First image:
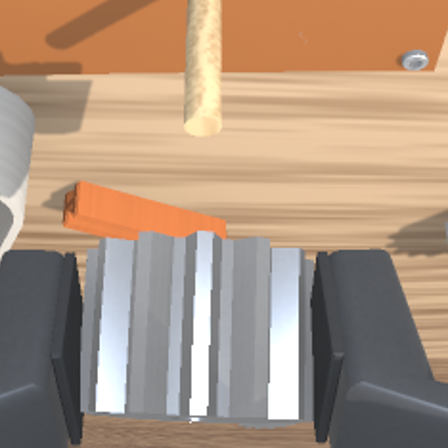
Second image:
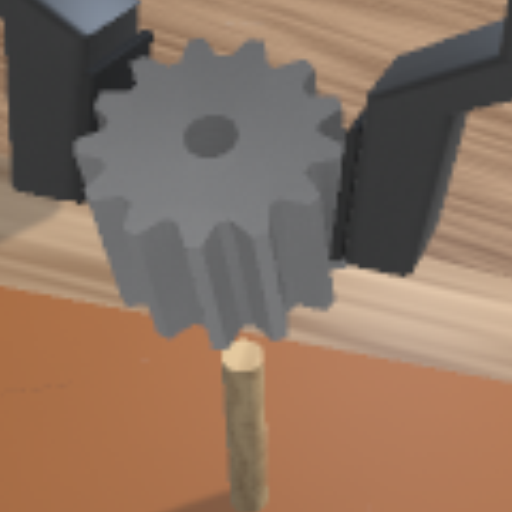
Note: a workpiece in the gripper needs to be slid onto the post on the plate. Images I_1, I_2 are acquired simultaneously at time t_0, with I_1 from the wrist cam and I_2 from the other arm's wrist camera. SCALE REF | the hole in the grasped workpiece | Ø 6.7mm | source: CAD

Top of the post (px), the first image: (202, 126)
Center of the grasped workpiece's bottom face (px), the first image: (200, 259)
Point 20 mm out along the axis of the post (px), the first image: (202, 242)
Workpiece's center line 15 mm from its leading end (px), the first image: (196, 362)
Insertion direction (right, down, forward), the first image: [-0.04, -0.85, 0.53]
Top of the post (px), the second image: (242, 355)
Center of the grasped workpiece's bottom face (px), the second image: (235, 245)
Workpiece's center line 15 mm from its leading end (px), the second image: (219, 176)
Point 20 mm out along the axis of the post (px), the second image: (237, 260)
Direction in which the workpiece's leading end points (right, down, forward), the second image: [0.00, 0.58, 0.81]
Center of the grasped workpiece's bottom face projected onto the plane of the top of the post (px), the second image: (240, 355)
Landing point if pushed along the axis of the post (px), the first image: (201, 126)

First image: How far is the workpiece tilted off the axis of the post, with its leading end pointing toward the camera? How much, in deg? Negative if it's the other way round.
10

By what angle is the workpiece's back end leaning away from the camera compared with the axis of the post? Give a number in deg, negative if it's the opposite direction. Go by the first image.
10

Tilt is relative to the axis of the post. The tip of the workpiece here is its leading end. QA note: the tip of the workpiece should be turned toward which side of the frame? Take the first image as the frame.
Left

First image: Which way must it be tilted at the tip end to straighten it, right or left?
left

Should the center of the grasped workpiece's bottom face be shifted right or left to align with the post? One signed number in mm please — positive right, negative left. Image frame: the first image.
0.2

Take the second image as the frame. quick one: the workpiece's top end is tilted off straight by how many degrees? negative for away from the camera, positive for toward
+9°

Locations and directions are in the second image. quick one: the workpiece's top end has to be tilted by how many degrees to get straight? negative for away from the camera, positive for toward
-9°
